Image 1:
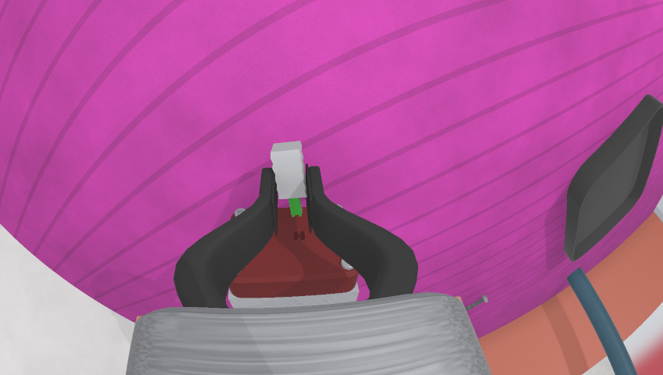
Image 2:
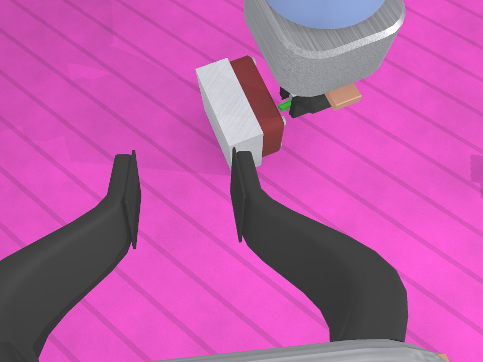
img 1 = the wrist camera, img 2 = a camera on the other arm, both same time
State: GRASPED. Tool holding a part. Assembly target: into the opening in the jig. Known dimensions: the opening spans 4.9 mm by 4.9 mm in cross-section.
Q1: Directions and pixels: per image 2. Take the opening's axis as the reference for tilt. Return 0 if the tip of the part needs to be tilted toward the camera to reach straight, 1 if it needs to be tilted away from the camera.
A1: 1

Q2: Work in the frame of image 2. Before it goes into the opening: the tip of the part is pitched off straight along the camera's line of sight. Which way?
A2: Toward the lens

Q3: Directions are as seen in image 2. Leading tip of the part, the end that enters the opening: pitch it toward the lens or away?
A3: Away

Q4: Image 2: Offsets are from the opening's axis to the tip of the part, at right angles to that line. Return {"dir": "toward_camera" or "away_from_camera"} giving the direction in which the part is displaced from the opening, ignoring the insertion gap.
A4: {"dir": "away_from_camera"}

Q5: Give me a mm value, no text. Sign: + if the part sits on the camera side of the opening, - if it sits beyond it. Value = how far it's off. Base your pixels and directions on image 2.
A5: -4.3

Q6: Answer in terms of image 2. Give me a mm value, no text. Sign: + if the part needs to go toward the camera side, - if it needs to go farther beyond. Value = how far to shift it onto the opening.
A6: 4.3

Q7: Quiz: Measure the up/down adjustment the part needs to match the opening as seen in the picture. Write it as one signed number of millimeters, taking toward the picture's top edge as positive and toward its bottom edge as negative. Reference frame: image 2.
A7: +1.7 mm
